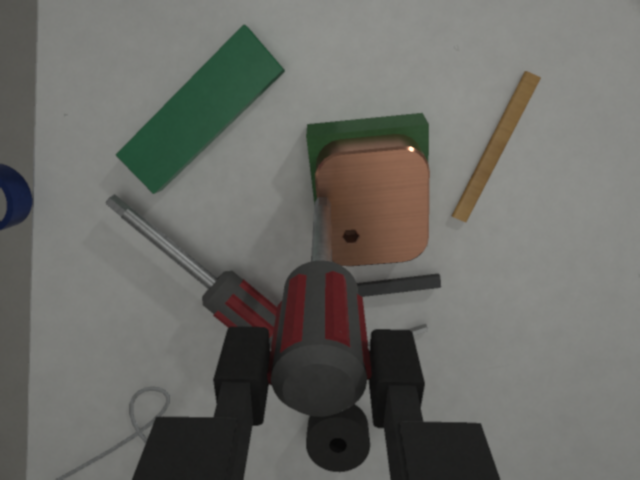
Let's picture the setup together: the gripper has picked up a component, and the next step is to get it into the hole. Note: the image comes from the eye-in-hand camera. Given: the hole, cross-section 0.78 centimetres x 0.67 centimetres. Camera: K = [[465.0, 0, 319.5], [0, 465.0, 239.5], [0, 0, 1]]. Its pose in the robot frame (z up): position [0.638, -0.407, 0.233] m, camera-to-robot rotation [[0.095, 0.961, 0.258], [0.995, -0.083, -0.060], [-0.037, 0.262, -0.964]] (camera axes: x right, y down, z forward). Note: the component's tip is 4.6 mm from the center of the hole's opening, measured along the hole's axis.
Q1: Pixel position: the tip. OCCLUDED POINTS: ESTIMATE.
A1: (322, 203)

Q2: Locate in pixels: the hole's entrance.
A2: (350, 237)

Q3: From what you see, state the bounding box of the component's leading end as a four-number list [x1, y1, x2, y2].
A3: [315, 197, 329, 208]

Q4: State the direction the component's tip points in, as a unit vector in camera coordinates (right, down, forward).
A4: [0.01, -0.47, 0.88]

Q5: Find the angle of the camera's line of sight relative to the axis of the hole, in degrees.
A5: 29°

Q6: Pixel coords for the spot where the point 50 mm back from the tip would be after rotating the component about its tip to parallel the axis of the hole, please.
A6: (321, 264)

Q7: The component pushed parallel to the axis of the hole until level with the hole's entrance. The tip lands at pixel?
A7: (322, 198)

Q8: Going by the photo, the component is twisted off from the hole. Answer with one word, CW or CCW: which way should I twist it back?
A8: CCW

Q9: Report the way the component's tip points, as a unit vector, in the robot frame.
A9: [-0.23, 0.00, -0.97]

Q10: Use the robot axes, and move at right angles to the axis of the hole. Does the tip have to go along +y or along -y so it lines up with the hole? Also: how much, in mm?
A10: +y, 11.1 mm

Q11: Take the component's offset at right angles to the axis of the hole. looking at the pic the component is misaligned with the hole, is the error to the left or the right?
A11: to the left

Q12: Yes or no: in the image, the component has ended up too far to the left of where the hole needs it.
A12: Yes

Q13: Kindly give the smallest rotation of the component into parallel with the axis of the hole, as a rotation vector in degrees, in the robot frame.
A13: [0, 1, 0]

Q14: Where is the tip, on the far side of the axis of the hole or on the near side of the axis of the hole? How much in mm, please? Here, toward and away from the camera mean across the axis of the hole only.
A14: Near side, 20.2 mm

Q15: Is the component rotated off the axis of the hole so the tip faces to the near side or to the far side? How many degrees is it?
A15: Far side, 1°
